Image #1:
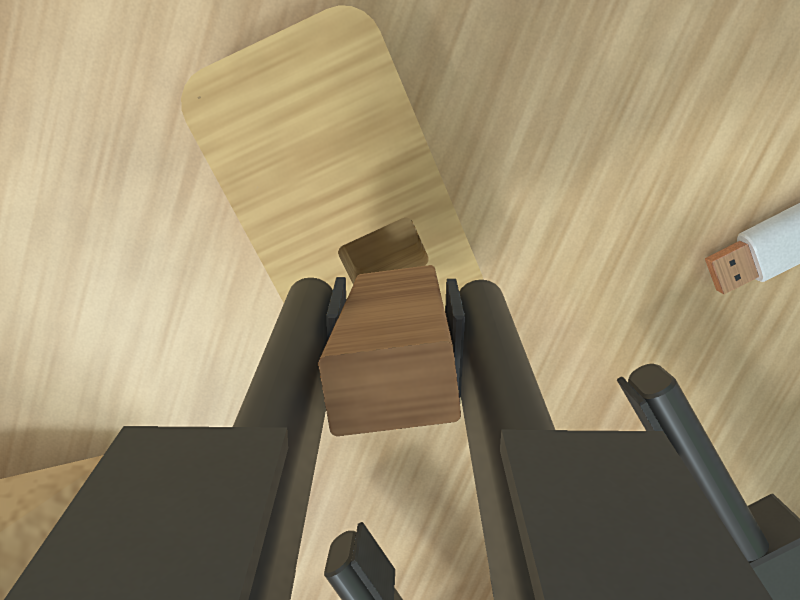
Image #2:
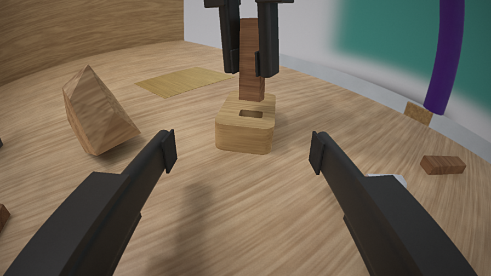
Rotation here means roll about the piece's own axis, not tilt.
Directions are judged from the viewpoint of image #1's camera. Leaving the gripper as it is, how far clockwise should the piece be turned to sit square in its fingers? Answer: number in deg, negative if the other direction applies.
+8.4
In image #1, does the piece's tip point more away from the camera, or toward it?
Away
